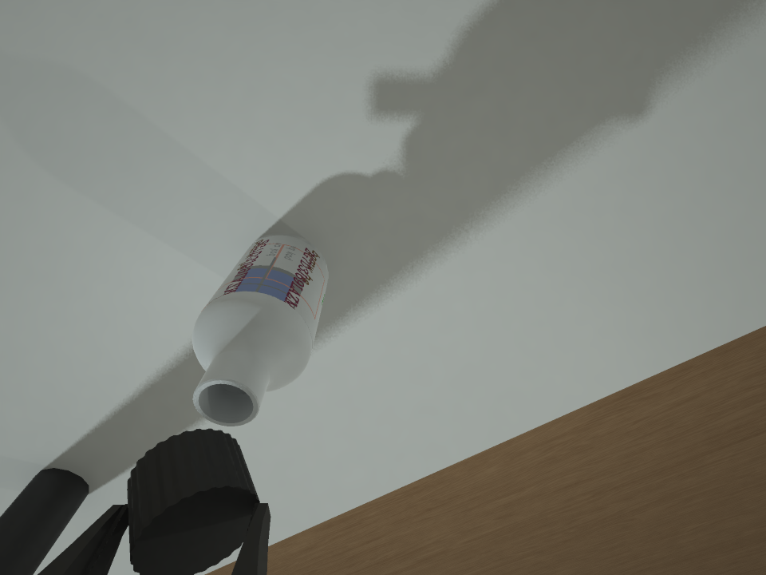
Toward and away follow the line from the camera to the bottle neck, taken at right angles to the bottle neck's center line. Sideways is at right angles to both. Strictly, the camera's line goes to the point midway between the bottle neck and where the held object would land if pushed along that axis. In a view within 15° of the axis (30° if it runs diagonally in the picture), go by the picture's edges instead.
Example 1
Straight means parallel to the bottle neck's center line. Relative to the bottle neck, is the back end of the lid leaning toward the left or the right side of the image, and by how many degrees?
Toward the right side, 27 degrees
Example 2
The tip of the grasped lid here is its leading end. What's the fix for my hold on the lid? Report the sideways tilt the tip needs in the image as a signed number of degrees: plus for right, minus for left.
27°
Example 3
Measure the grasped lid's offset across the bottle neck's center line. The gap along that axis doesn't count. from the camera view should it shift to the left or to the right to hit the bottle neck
to the right
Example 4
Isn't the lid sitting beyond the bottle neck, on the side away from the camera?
No
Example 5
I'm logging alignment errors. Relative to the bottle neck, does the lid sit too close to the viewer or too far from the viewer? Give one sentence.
It sits too close to the viewer.
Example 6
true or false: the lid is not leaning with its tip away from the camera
false
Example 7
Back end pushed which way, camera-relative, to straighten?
Away from the camera.
